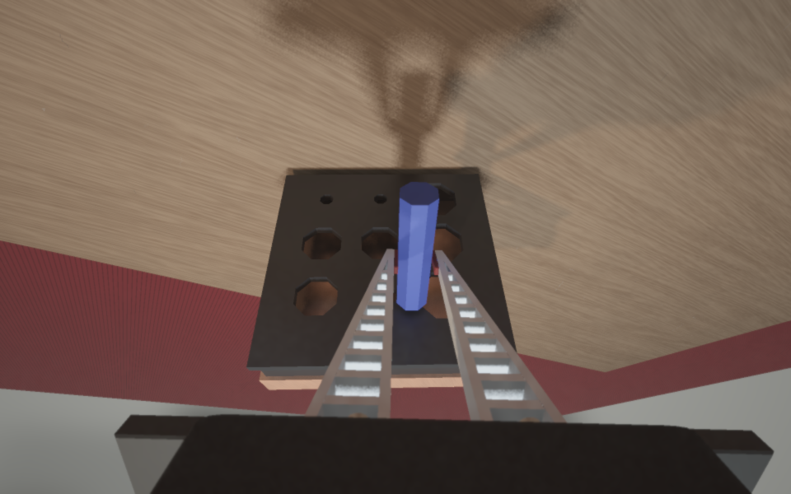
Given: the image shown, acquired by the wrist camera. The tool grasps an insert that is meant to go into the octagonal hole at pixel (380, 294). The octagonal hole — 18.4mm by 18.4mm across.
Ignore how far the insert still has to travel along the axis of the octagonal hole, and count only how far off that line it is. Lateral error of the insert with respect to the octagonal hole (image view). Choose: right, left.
Right

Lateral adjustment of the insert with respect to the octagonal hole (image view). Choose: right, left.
Left

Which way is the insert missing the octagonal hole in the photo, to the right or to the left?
It's missing it to the right.

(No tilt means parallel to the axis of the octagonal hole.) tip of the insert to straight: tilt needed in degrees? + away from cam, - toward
+10°

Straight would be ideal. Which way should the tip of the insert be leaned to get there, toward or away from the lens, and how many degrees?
Away from the lens, 10°

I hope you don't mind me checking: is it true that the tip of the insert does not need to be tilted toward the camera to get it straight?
Yes

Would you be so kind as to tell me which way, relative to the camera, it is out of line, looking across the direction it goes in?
Toward the camera
